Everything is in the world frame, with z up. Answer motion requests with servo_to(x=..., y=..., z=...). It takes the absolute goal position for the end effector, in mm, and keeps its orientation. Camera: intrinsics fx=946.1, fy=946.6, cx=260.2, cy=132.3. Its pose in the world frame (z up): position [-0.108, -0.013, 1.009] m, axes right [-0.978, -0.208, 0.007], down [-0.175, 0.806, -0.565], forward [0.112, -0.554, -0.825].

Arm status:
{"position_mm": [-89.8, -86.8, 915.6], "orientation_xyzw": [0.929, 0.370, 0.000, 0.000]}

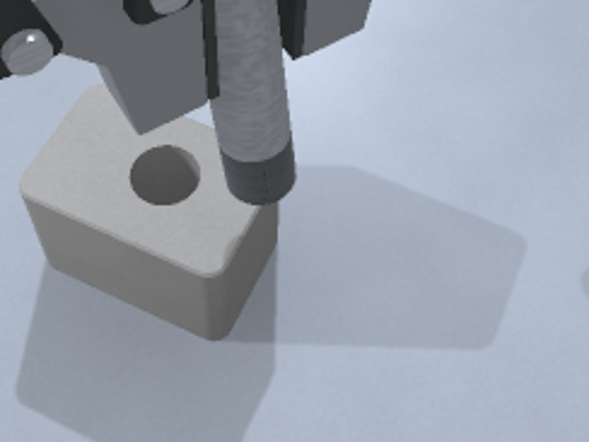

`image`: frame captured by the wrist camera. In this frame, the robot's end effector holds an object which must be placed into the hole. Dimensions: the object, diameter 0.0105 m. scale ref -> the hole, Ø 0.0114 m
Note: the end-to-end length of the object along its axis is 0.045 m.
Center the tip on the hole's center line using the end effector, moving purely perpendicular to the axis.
servo_to(x=-73.5, y=-89.6, z=915.6)
